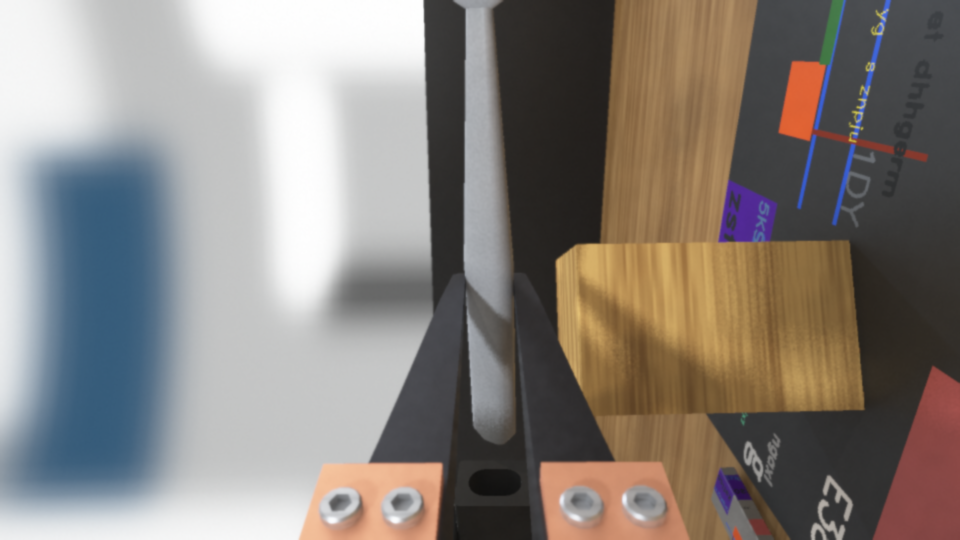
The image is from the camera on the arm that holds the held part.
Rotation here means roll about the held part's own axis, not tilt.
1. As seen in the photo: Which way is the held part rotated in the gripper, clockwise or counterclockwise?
Clockwise
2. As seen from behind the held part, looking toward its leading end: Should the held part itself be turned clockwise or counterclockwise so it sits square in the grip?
Counterclockwise
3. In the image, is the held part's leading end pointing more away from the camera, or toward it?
Away
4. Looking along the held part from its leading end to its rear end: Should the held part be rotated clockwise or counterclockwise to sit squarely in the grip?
Clockwise
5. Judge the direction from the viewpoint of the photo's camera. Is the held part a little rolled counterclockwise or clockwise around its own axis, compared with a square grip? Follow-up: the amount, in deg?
Clockwise, 31 degrees
